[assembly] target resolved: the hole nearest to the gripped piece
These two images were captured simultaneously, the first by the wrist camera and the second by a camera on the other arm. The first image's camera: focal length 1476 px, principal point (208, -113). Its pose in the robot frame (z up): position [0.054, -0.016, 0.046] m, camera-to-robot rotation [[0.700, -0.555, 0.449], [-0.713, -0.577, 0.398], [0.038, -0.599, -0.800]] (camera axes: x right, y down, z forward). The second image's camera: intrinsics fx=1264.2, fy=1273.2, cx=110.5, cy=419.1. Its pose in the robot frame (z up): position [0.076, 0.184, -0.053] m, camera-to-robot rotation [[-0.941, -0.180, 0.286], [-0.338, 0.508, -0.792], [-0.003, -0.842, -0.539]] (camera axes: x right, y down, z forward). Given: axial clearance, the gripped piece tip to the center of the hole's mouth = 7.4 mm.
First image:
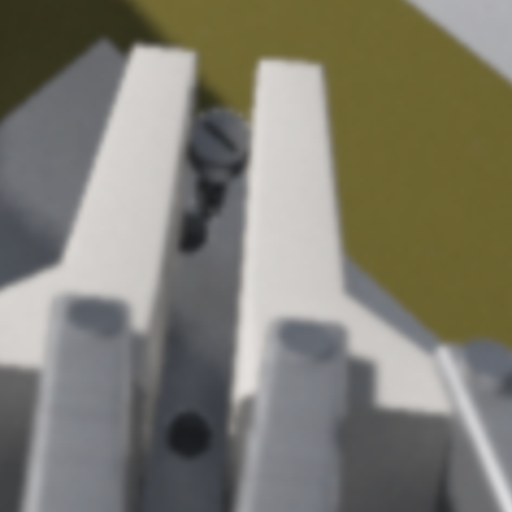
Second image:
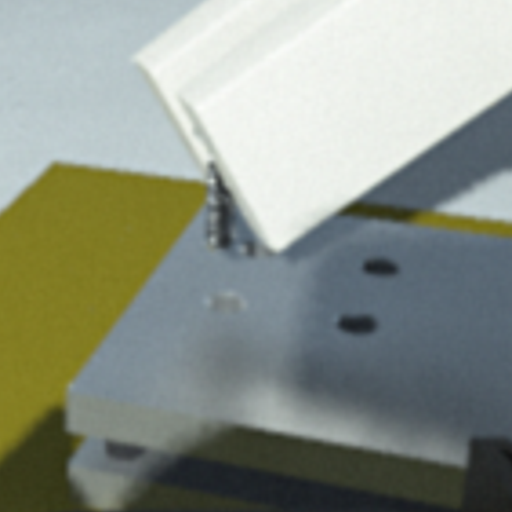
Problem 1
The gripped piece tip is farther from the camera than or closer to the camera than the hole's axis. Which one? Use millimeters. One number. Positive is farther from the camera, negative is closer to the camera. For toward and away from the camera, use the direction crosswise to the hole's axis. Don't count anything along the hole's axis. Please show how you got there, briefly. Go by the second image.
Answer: The second image: lower end at (220, 246), hole at (226, 302)
The first image: lower end at (207, 207), hole at (188, 232)
Let g be the gap along the axis, d the offset away from the second image's camera, and s the offset to the right in the second image
s ≈ -1.2 mm
In the second image it looks 7.4 mm out along the axis: 0.89 g + 0.46 d = 7.4
In the first image it looks 2.1 mm across the axis (right is positive): 0.89 d - 0.46 s = 2.1
Solving: g = 7.4 mm, d = 1.7 mm
Answer: 1.7
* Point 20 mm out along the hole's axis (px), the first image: (193, 162)
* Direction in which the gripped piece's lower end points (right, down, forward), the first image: [-0.08, 0.60, 0.80]
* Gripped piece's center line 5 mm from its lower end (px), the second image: (221, 210)
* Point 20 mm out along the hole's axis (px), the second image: (233, 160)
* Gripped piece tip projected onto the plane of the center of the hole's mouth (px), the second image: (217, 296)
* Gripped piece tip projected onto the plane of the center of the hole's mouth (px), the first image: (205, 231)
